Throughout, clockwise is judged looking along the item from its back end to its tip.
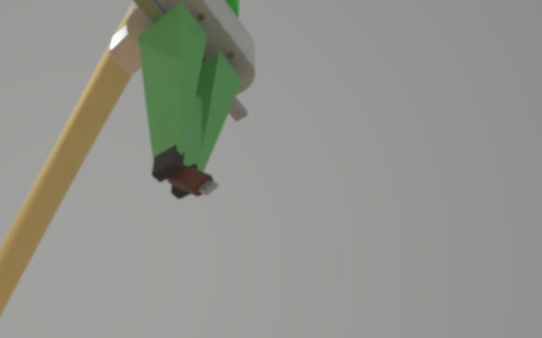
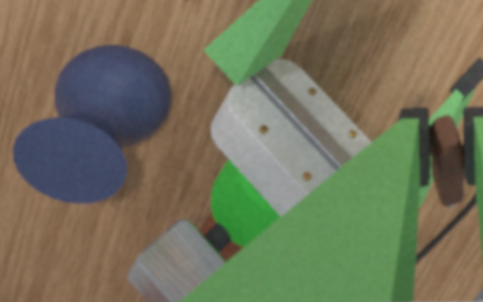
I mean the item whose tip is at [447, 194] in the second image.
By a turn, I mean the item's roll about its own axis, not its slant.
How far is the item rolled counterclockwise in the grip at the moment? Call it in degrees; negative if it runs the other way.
+16

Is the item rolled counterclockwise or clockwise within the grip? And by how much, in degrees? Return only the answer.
16 deg counterclockwise
